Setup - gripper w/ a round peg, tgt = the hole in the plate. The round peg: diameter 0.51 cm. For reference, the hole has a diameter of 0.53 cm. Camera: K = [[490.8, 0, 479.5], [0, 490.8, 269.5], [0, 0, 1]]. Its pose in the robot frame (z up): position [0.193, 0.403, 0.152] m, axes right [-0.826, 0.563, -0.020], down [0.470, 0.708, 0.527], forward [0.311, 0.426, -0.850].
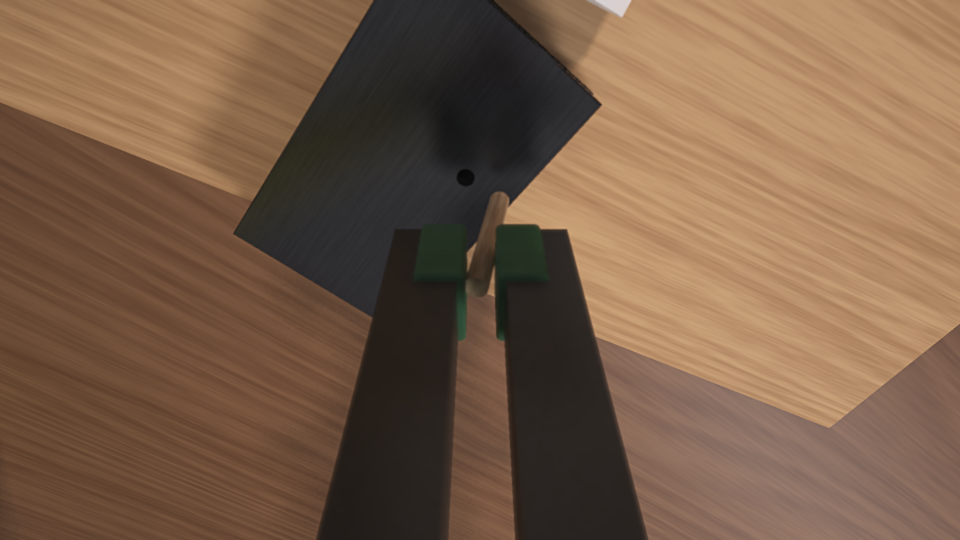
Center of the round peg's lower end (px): (499,200)
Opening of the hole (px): (465,177)
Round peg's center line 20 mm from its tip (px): (489,239)
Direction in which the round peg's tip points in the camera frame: [0.16, -0.57, 0.80]
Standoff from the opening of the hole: 13.1 mm
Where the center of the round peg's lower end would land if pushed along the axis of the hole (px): (499,181)
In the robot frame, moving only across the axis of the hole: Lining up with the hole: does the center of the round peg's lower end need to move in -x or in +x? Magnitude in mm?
7.3 mm +x
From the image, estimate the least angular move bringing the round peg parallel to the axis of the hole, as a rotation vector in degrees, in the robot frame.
[-1, -9, 0]
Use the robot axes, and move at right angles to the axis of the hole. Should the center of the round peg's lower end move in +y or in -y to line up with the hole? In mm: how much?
6.4 mm -y
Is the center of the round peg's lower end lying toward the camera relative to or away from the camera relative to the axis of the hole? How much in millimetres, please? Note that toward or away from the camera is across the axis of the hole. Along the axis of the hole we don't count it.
0.8 mm away
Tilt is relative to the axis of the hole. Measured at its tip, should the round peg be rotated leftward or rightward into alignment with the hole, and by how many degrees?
Leftward, 8°
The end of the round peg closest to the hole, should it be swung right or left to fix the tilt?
It should be swung left.
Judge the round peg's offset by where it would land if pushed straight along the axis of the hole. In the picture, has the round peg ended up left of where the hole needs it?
No
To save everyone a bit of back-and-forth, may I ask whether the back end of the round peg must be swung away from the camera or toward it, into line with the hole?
Toward
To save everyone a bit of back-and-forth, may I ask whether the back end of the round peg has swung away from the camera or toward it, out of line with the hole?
Away
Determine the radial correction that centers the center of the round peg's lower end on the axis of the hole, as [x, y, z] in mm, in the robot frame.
[7.3, -6.4, 0.0]
